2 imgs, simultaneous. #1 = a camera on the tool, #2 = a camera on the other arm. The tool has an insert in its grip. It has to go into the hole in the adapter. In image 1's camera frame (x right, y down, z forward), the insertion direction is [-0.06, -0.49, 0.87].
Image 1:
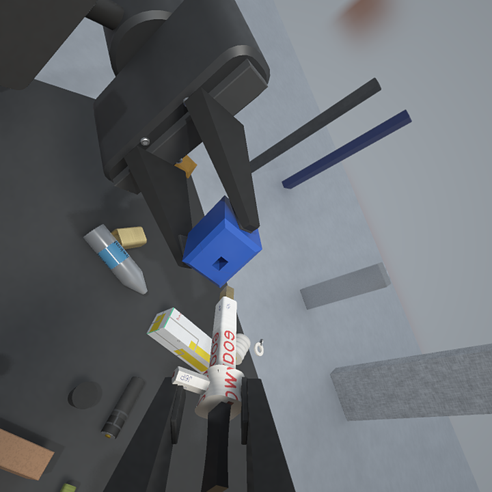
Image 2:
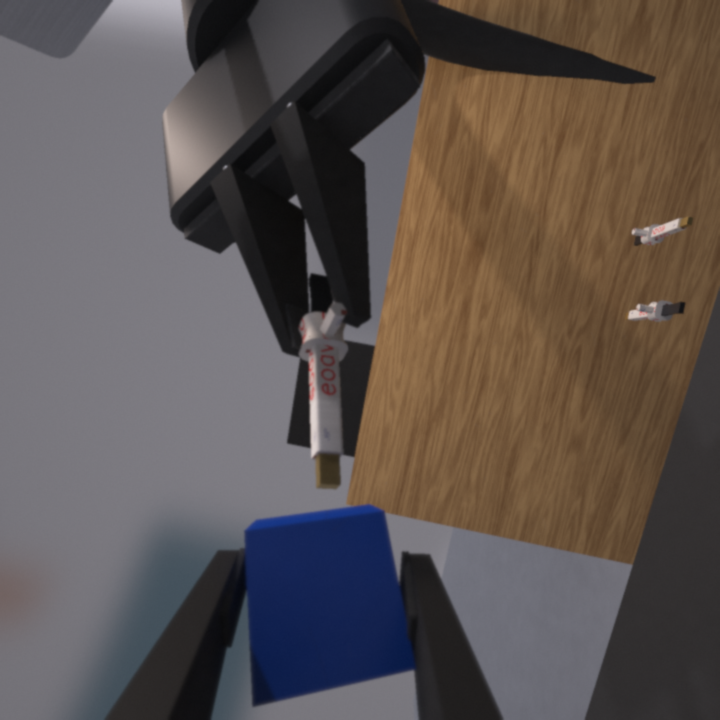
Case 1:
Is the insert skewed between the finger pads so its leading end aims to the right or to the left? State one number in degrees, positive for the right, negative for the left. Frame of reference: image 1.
1
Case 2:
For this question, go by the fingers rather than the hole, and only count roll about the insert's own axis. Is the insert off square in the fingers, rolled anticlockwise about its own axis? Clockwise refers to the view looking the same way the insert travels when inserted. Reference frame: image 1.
no
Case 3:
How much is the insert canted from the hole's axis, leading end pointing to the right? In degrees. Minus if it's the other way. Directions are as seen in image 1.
3
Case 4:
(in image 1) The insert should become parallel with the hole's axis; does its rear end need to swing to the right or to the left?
right
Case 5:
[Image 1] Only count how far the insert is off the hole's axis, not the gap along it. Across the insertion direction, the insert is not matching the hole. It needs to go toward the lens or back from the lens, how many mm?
Toward the lens, 7.7 mm.
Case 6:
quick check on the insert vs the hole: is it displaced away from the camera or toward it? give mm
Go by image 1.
away from the camera, 7.7 mm
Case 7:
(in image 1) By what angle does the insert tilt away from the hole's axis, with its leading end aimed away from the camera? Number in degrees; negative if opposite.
-6
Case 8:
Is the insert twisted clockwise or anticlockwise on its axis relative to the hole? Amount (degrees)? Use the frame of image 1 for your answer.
anticlockwise, 11°
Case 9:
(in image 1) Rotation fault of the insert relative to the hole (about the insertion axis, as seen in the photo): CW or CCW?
CCW
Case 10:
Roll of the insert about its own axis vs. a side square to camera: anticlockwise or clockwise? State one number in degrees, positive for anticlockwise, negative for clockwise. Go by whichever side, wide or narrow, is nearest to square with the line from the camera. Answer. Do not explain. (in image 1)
-28
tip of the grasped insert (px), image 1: [227, 290]
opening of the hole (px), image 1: [220, 263]
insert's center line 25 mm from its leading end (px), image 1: [224, 335]
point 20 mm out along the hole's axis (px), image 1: [219, 290]
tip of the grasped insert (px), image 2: [328, 486]
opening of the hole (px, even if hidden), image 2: [322, 521]
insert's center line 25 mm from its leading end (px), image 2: [325, 402]
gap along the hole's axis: 10.1 mm
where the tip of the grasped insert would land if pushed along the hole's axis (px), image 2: [334, 526]
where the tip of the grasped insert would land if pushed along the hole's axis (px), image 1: [226, 277]
